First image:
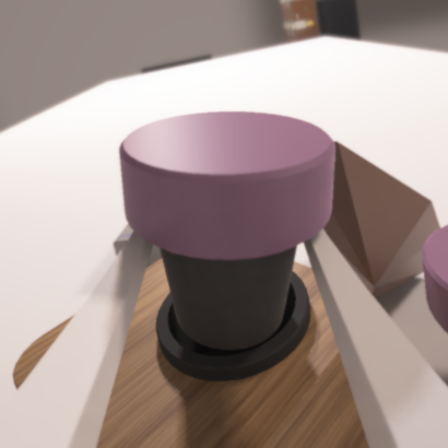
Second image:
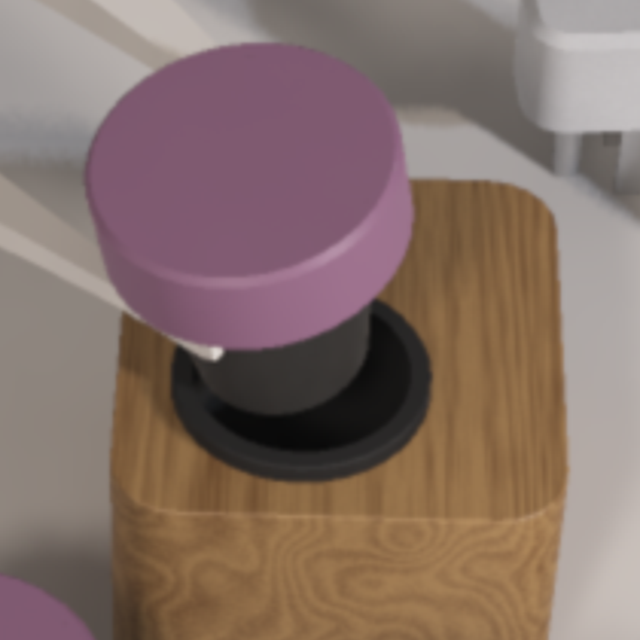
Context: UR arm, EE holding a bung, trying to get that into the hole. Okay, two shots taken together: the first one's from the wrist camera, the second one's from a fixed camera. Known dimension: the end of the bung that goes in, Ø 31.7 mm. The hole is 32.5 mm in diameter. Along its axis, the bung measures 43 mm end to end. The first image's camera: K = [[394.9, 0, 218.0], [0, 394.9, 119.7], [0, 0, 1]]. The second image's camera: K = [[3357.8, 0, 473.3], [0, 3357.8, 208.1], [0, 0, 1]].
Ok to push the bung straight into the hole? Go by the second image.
Not yet. Swing the bung's upper end 8° to the right and 7° away from the viewer, pivoting on its lower end. Shift the bung 3.1 mm to the right and 2.9 mm toward the viewer. Then slide it straight in.
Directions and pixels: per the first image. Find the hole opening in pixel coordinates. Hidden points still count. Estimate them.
[230, 302]
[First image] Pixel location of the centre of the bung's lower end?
[229, 305]
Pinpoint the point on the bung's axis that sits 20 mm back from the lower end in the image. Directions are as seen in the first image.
[227, 231]
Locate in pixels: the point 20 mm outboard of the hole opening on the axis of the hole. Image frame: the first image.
[214, 231]
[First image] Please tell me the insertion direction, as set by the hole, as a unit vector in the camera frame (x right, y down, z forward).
[0.20, 0.95, 0.23]
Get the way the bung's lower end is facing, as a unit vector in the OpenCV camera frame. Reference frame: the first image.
[0.02, 0.97, 0.26]
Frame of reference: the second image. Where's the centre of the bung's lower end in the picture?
[281, 343]
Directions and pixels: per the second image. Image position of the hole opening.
[301, 370]
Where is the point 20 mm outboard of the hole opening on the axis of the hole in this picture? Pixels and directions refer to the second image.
[305, 274]
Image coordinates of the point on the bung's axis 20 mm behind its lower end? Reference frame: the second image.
[263, 259]
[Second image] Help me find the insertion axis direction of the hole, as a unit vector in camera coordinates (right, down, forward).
[-0.06, 0.72, 0.69]
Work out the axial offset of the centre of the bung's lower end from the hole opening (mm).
2.5
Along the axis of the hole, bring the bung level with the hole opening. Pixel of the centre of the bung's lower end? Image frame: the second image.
[281, 355]
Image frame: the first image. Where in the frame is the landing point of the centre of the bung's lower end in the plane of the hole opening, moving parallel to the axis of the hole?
[231, 314]
